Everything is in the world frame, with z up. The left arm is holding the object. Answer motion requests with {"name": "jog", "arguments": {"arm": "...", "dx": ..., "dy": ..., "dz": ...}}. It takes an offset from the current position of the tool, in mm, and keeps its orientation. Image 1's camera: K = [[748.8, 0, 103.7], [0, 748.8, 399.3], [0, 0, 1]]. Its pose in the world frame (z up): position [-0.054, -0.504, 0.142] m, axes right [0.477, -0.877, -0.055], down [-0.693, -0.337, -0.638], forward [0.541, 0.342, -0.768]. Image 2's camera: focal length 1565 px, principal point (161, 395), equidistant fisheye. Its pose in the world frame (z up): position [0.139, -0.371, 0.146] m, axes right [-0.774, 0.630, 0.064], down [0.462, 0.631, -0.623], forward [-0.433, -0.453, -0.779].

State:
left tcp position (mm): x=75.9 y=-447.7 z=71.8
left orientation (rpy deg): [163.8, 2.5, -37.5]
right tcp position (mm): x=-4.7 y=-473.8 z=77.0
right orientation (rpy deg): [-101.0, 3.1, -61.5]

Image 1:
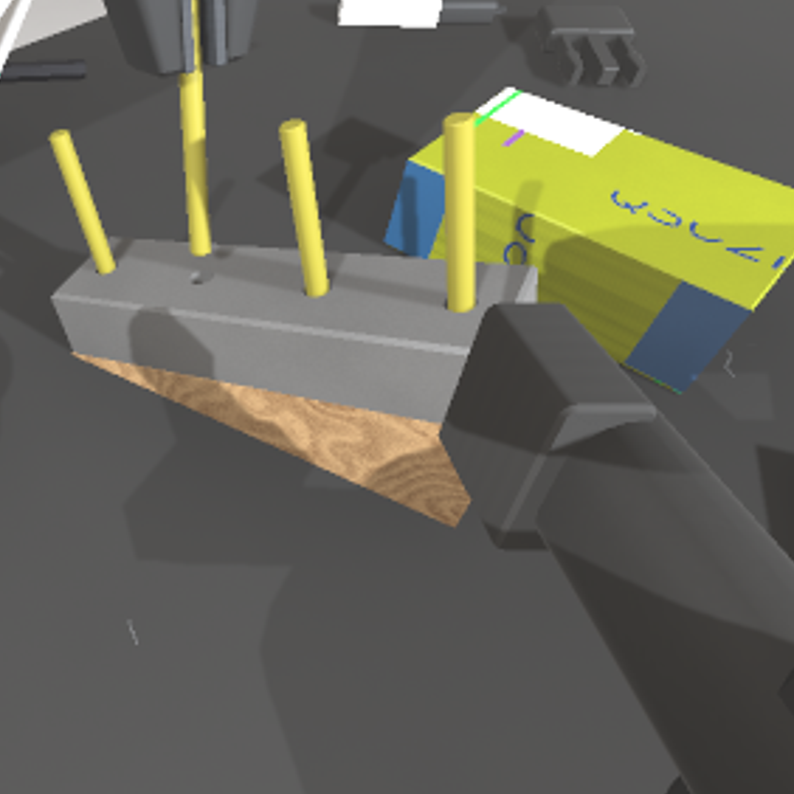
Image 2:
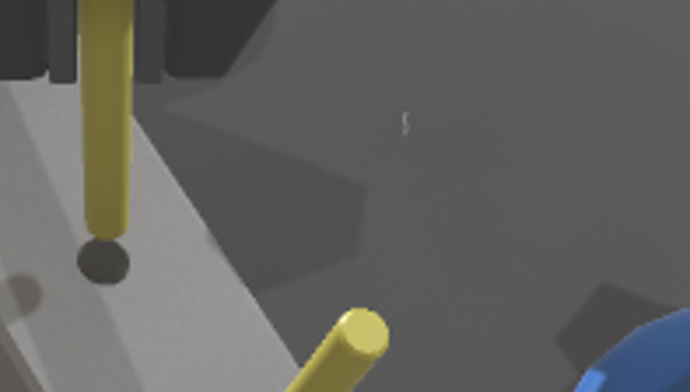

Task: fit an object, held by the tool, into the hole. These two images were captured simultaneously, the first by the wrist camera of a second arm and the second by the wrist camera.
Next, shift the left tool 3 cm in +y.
{"name": "jog", "arguments": {"arm": "left", "dx": 0.0, "dy": 30.0, "dz": 0.0}}
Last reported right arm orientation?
[-101.0, 3.1, -61.5]
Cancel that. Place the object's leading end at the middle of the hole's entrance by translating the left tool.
{"name": "jog", "arguments": {"arm": "left", "dx": -0.4, "dy": -0.7, "dz": -6.5}}
